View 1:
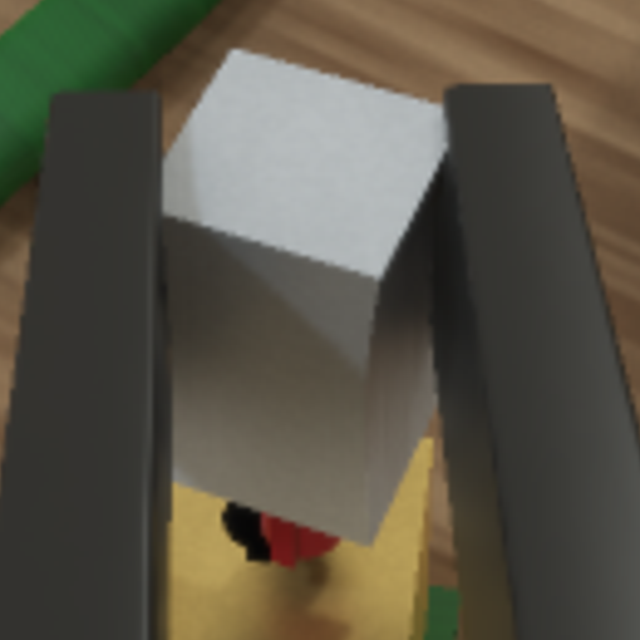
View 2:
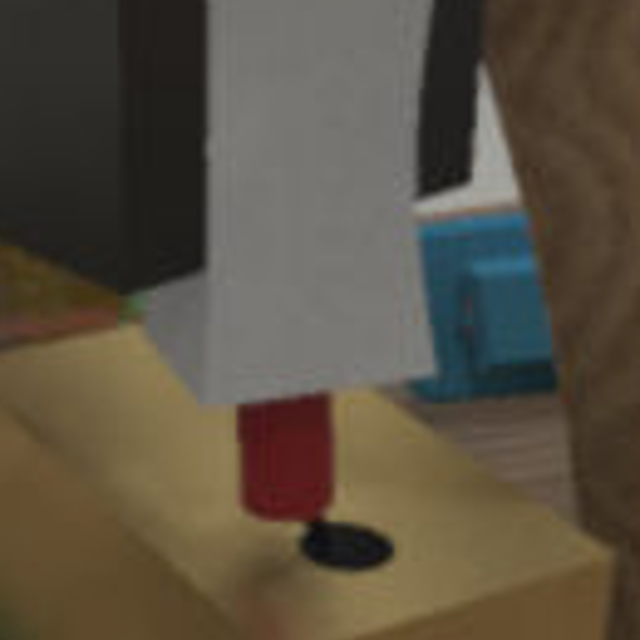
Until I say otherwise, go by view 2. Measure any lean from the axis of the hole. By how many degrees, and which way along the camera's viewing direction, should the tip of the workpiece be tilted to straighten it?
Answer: 3.6° away from the camera
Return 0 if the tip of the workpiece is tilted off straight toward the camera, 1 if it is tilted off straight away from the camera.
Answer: 0
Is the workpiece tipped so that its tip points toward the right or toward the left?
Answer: Its tip points toward the right.
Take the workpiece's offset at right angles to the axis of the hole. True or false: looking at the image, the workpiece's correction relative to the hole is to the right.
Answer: True
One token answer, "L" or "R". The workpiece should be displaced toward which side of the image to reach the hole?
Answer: R
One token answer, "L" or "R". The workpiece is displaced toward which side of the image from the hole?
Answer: L
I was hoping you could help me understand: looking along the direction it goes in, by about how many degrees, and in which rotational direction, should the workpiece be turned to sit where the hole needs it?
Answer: 14.7° counterclockwise
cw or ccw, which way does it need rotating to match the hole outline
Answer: ccw
